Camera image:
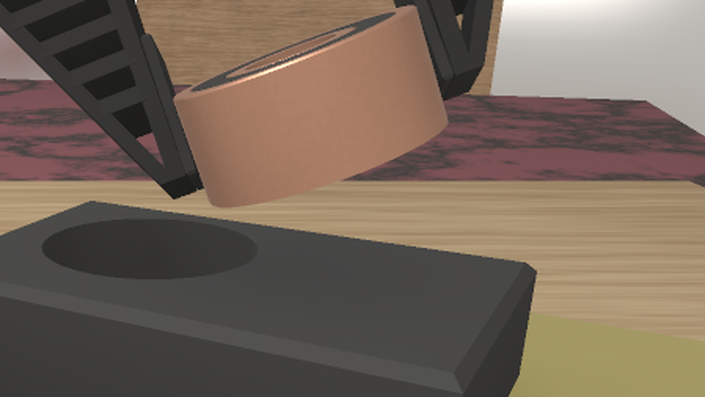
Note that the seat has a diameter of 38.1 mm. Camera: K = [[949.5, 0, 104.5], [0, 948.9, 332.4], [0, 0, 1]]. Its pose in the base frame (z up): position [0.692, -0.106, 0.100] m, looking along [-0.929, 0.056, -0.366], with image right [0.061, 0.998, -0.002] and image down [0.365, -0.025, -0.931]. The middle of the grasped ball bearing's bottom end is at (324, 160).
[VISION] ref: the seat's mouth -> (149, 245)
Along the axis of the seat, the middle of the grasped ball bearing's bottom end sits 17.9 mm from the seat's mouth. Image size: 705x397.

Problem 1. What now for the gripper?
Swing the grasped ball bearing's top 22° right and 2° toward the camera, pivoting on its lower end. Shift the grasped ball bearing 28.1 mm left and 10.5 mm away from the camera. Then push it straight in.
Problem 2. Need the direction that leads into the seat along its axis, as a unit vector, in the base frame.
[0.00, 0.00, -1.00]
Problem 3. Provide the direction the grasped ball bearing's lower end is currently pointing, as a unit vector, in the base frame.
[0.10, 0.35, -0.93]
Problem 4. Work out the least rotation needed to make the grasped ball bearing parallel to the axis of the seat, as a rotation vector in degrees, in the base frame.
[-21, 6, 0]
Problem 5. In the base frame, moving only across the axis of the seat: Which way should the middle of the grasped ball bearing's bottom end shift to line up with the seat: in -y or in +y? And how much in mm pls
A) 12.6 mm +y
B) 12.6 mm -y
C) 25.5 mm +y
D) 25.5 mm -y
D
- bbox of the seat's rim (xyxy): [42, 218, 257, 279]
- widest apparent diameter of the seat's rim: 216 px
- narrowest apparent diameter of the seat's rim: 61 px
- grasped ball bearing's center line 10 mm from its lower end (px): (304, 99)
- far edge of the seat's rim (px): (158, 218)
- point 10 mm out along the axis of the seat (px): (150, 190)
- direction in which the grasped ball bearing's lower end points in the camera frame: [0.36, 0.89, 0.26]
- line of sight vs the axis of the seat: 74°
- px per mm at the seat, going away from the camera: 1.7
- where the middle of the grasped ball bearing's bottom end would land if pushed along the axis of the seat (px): (315, 269)
